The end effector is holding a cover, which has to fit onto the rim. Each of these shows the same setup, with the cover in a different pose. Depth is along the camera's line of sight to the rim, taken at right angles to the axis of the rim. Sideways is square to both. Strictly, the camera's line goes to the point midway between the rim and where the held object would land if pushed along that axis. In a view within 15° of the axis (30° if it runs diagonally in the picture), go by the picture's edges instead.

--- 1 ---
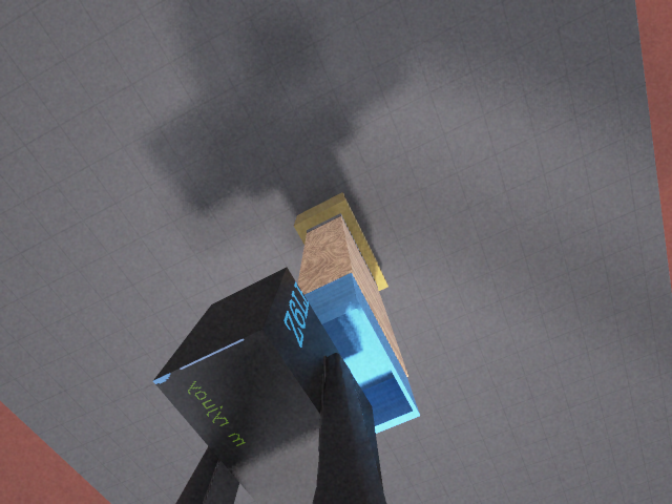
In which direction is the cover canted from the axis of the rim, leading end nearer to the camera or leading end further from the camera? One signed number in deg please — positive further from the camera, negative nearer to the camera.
1.0

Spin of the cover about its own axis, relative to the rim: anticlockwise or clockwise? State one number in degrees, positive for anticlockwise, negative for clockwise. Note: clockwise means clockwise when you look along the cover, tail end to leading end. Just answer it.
0.7

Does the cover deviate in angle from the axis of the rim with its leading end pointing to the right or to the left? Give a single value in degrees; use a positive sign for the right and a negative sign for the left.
1.9

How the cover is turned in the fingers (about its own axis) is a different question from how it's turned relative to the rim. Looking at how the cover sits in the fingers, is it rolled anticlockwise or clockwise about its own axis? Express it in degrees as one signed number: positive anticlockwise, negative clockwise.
-3.2

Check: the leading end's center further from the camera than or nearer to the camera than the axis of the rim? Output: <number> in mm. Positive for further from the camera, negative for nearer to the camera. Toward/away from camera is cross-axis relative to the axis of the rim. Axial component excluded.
-9.6

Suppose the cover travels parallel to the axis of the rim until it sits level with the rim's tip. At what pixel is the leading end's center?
[297, 353]

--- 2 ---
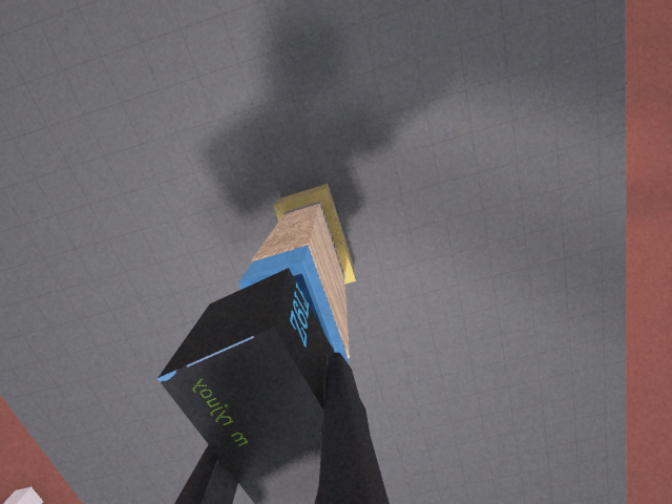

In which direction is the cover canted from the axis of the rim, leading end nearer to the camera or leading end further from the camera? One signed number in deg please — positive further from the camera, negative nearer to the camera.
1.6

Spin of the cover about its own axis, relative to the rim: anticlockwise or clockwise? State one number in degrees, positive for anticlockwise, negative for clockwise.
7.4

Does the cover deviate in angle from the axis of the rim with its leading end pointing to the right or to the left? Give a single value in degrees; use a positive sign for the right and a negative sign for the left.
-2.6

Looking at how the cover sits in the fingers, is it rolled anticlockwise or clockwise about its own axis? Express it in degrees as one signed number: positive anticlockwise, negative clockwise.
-6.0

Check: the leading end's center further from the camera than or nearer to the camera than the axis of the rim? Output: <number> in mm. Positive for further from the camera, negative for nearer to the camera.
-0.1

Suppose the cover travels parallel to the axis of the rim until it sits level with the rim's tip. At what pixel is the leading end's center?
[297, 339]

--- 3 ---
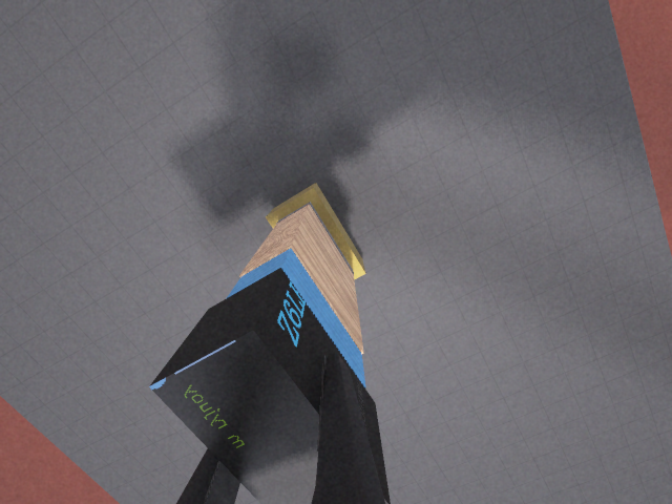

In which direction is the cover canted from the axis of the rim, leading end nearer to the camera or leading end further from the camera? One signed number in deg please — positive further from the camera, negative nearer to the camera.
0.0

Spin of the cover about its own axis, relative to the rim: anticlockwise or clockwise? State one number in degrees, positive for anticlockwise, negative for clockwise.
0.0

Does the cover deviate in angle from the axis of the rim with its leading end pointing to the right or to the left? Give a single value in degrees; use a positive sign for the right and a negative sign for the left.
0.0

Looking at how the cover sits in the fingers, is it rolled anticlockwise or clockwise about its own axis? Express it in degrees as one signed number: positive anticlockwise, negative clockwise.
0.0

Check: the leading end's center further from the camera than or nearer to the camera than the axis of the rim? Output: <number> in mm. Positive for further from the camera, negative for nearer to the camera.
0.0

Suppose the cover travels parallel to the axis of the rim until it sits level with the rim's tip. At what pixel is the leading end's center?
[298, 347]

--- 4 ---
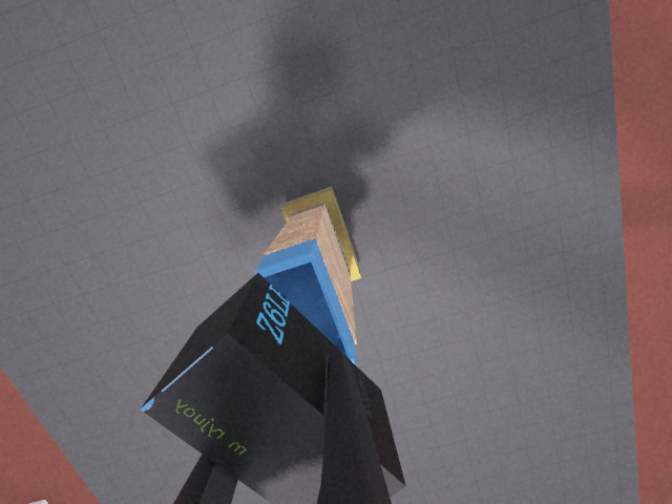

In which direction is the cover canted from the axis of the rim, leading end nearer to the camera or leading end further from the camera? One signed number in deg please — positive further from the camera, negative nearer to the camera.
0.6

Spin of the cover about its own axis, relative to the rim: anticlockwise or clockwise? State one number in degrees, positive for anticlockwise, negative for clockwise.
22.5

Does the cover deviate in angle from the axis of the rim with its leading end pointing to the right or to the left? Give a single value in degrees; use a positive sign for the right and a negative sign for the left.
-3.2

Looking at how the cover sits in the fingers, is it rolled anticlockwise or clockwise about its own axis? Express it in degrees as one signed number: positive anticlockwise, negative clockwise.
10.8

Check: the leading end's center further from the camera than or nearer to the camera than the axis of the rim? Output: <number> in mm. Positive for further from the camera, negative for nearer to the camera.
0.7

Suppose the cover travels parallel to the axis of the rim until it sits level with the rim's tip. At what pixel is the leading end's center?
[301, 324]

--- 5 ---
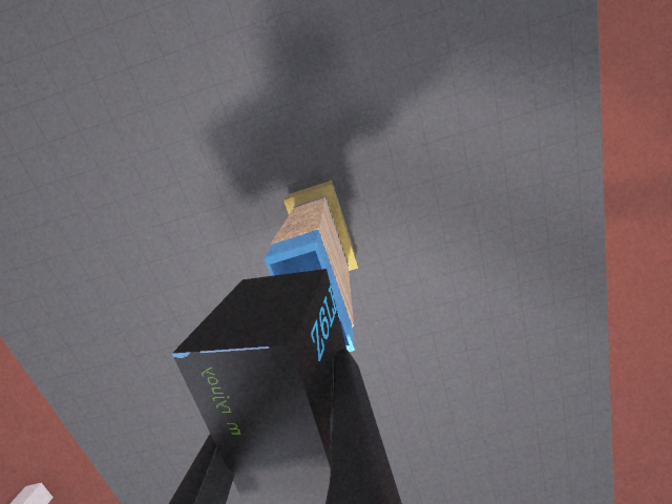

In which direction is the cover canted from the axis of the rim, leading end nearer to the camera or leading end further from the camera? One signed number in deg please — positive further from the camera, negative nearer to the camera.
-5.5

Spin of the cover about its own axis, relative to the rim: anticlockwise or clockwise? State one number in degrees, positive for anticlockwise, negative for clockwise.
-5.5

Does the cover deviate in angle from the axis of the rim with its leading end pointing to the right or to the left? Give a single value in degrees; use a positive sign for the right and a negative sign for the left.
9.4

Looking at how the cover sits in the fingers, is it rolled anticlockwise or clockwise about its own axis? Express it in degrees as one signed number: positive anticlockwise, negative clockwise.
-18.5

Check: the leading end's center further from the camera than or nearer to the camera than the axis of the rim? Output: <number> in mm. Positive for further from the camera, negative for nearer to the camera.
-3.2

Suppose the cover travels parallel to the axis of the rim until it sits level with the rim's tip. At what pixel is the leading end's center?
[314, 300]

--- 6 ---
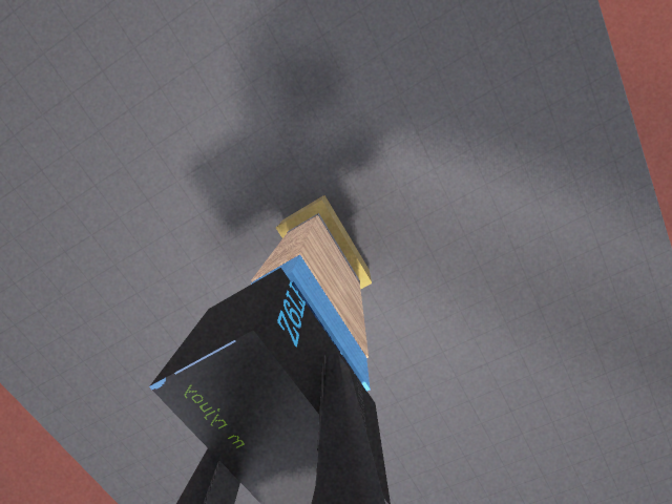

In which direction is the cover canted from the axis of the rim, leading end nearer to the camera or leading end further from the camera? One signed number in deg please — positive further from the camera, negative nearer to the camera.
-2.0

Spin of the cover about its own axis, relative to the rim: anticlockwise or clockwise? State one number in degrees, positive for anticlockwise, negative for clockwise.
0.0

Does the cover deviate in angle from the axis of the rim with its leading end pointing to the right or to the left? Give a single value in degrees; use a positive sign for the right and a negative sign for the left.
-2.0

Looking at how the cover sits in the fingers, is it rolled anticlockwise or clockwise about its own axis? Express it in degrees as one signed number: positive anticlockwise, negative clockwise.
0.0

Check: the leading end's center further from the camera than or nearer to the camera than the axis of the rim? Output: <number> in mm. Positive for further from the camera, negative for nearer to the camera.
-3.1

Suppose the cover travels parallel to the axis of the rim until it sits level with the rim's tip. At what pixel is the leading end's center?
[301, 339]

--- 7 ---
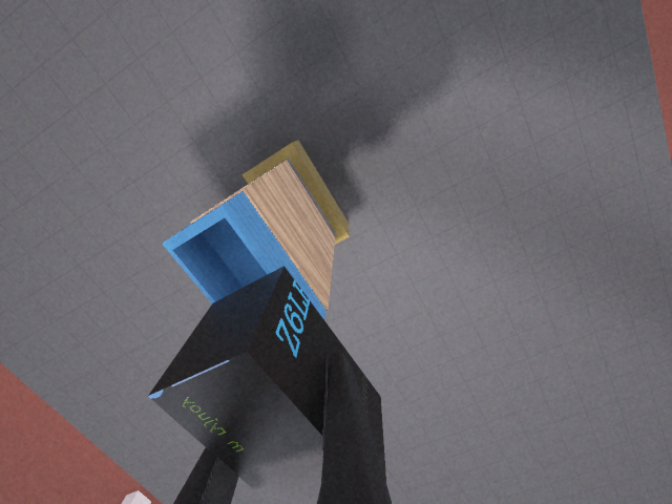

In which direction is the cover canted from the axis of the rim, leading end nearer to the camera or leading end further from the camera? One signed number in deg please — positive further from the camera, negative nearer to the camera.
-4.5

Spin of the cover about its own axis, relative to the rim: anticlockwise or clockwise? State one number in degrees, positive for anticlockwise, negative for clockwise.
0.0

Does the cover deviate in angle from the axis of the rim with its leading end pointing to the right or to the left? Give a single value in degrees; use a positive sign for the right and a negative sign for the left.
0.6

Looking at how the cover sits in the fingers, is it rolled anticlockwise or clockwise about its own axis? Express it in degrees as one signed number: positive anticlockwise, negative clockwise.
0.3

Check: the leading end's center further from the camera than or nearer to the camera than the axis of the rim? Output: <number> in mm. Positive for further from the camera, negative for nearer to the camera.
11.0

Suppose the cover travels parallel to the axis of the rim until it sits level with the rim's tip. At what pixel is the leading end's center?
[303, 343]

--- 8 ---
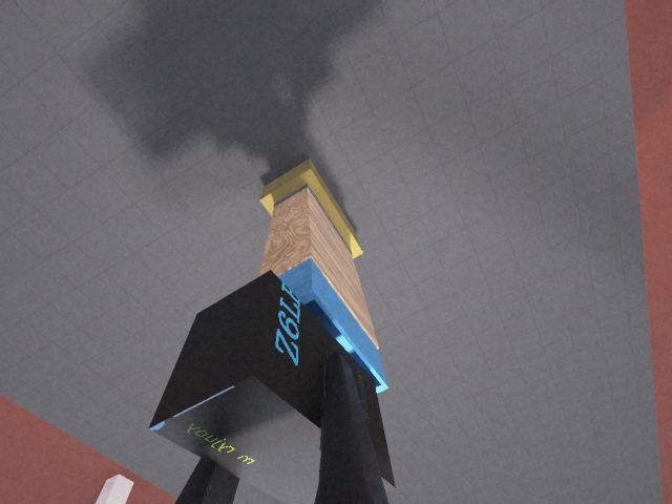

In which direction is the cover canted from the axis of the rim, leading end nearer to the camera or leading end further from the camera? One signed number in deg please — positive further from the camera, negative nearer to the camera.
-4.0

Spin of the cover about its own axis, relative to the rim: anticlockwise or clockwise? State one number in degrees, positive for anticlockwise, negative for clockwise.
2.4

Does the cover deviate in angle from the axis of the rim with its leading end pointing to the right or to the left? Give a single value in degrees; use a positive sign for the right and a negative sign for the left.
1.2

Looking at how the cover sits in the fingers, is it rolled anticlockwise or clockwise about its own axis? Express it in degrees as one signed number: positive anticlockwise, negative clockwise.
2.5

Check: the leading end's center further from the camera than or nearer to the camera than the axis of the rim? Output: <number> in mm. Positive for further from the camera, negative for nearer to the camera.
-9.7

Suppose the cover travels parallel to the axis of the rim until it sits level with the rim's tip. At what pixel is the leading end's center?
[294, 339]
